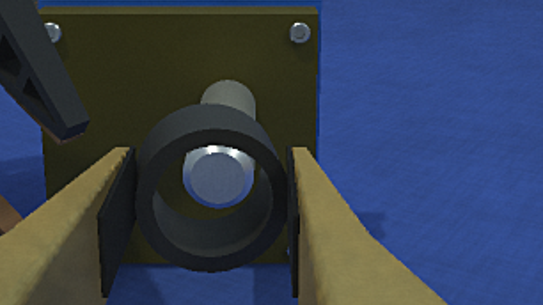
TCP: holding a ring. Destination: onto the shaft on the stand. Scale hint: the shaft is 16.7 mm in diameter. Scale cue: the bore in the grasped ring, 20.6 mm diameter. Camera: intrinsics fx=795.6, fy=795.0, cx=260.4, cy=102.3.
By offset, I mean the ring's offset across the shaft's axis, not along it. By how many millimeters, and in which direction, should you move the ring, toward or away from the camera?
12.8 mm away from the camera
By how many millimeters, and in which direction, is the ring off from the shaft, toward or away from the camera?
12.8 mm toward the camera
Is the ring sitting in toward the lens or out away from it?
in
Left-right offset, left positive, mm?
2.4 mm
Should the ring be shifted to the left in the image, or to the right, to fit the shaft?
It should be shifted to the right.
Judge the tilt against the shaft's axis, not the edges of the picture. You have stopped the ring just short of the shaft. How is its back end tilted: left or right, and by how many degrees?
Right, 8°
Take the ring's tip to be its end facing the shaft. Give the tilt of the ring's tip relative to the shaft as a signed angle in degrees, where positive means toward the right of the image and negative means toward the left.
-8°
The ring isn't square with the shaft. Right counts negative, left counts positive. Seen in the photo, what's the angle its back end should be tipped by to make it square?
8°
